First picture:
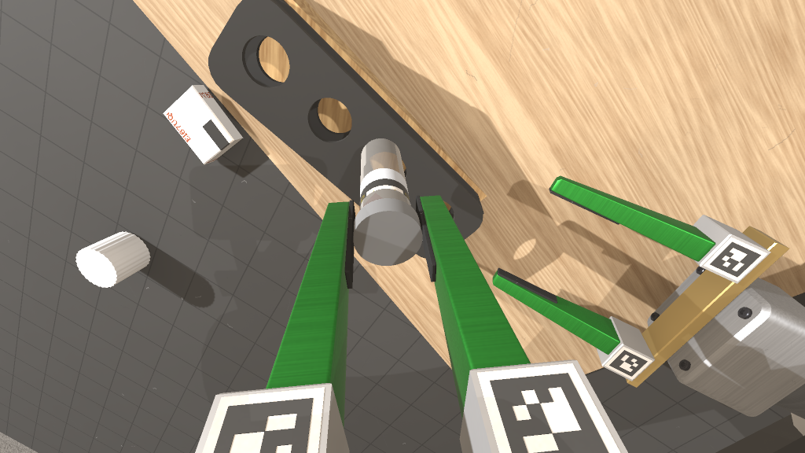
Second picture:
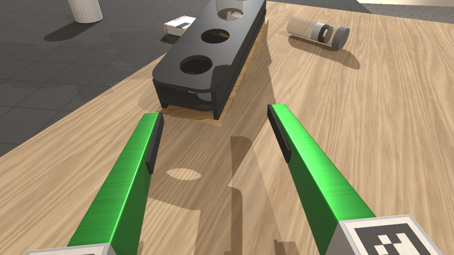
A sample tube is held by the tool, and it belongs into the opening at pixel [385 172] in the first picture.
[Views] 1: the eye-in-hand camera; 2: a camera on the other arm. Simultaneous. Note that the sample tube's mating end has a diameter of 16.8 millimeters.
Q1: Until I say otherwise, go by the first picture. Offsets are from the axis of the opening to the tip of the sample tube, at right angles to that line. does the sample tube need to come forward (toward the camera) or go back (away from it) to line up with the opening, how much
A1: back, 11.1 mm
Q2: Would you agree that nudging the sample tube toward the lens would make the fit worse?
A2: Yes
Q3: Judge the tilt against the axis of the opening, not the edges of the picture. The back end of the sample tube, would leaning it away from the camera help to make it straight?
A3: No
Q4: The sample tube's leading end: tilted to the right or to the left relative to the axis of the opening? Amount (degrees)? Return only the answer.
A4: 9 deg left
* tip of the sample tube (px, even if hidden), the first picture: (380, 156)
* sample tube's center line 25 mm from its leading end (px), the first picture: (383, 184)
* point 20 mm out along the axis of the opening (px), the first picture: (381, 189)
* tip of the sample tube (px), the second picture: (229, 13)
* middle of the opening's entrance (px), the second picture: (215, 35)
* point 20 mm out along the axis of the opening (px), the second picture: (212, 5)
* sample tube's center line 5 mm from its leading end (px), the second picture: (229, 6)
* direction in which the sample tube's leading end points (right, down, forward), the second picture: [0.06, 0.51, 0.86]
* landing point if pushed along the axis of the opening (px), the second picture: (230, 31)
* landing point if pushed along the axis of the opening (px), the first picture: (383, 147)
